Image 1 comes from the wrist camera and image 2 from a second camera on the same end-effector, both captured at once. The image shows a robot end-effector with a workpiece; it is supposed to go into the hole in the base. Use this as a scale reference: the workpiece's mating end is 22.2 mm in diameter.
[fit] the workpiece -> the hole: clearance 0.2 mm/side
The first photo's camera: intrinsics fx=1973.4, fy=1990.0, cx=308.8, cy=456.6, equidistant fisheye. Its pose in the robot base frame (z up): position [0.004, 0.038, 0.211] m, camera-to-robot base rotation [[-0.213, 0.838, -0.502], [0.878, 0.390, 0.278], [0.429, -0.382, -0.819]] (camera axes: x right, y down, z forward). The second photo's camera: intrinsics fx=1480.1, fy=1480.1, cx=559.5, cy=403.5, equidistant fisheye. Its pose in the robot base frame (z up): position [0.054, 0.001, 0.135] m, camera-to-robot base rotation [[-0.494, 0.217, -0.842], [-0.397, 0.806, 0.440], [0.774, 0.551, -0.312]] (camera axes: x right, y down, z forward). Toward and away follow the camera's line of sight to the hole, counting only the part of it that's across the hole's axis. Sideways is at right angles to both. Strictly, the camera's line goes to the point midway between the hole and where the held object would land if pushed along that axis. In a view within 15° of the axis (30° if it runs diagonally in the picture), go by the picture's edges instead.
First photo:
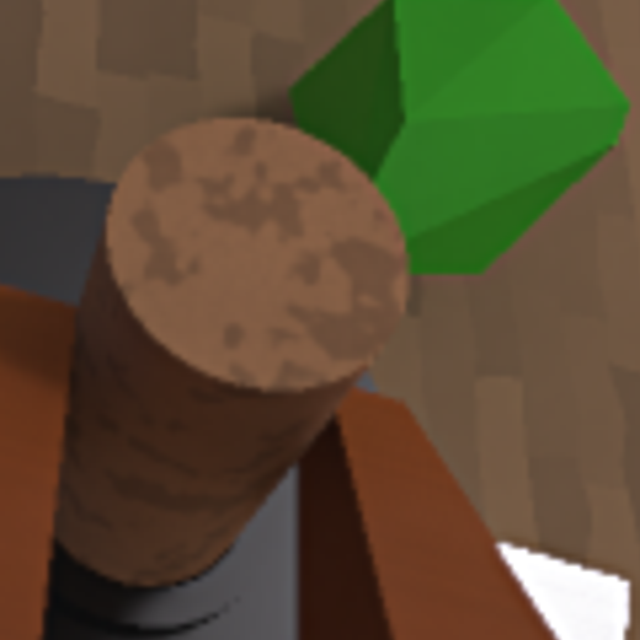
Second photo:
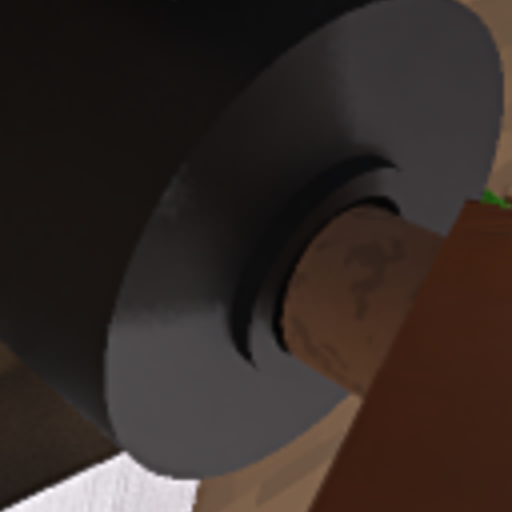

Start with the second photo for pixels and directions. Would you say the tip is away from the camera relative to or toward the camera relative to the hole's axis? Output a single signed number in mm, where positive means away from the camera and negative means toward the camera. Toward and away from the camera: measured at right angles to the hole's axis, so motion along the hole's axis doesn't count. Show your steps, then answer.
The second photo: tip at (341, 285), hole at (339, 276)
The first photo: tip at (140, 482), hole at (138, 475)
Let g be the gap along the axis, d the offset away from the second photo's camera, and s the offset downward in the second photo
s ≈ 0.7 mm
In the second photo it looks 0.9 mm out along the axis: 0.88 g + 0.47 d = 0.9
In the first photo it looks -0.3 mm out along the axis: 0.52 g + 0.85 d - 0.08 s = -0.3
Solving: g = 1.7 mm, d = -1.4 mm
So: -1.4

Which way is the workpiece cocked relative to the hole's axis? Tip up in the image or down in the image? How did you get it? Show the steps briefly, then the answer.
Tip at (341, 285)
10 mm back along its center line: (406, 319)
If it were straight, that would be at (403, 330)
The difference has a component of 10.8 px up in the image
At about 8.65 px/mm, that's 10.8 / 8.65 = 1.2 mm
Its back end leans asin(1.2 / 10) = 7° that way, so its tip points down in the image
So: Down

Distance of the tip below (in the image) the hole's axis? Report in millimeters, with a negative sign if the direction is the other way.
0.7

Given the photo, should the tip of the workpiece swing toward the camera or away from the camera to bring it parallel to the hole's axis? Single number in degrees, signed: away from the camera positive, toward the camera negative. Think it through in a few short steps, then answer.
Tip at (341, 285)
10 mm back along its center line: (406, 319)
If it were straight, that would be at (403, 330)
The difference has a component of 3.2 px toward the camera
At about 3.63 px/mm, that's 3.2 / 3.63 = 0.9 mm
Its back end leans asin(0.9 / 10) = 5° that way, so its tip points away from the camera
So: -5
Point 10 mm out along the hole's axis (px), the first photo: (178, 433)
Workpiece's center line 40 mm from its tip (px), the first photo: (253, 263)
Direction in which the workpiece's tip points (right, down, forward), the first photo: [-0.29, 0.42, 0.86]
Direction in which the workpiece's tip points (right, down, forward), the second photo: [-0.82, -0.43, 0.39]
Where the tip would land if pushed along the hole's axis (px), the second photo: (331, 278)
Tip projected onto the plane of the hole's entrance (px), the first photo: (133, 489)

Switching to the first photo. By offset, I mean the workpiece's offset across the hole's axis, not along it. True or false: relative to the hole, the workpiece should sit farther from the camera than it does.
True

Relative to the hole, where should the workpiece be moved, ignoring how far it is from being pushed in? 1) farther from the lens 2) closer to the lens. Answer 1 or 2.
1
